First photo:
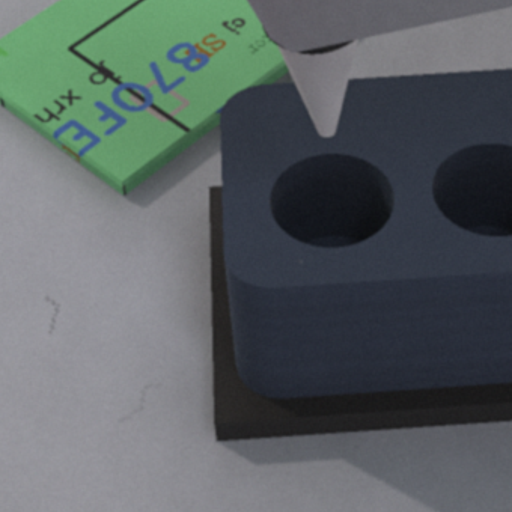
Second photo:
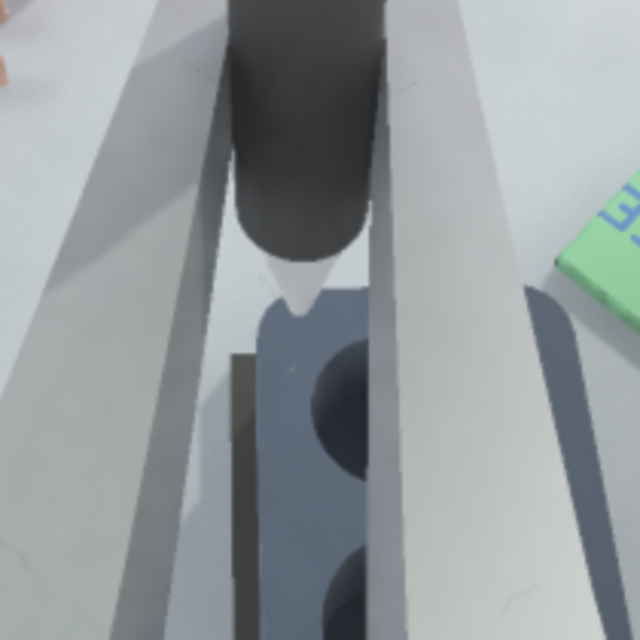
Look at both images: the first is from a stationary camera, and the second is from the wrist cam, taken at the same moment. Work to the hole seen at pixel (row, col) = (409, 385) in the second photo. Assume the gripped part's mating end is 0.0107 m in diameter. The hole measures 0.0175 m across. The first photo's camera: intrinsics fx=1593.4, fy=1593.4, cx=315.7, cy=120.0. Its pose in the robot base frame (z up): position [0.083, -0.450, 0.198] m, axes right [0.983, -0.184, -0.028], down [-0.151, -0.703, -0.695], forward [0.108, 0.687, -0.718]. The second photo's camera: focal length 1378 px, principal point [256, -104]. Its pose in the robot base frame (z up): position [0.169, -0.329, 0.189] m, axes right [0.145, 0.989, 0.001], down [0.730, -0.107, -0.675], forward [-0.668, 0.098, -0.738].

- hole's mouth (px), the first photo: [332, 199]
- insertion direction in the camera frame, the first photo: [0.03, 0.70, 0.72]
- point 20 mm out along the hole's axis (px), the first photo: [328, 98]
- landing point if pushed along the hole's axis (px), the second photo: [294, 403]
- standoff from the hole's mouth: 25.0 mm
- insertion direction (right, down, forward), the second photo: [0.00, 0.67, 0.74]
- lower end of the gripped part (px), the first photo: [327, 131]

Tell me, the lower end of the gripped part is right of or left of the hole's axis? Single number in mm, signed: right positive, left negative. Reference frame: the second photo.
-10.6

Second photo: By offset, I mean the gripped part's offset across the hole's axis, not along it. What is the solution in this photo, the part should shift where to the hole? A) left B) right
B

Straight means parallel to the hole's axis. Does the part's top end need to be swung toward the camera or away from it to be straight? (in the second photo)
The top end needs to be swung toward the camera.
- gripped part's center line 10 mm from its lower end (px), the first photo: [321, 74]
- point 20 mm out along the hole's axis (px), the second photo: [399, 333]

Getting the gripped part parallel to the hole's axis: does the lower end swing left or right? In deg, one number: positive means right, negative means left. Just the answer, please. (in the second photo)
-1.1
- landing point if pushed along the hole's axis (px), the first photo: [331, 258]
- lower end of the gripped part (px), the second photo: [299, 306]
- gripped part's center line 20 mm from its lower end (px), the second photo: [301, 199]

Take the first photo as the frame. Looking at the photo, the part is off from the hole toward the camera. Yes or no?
Yes
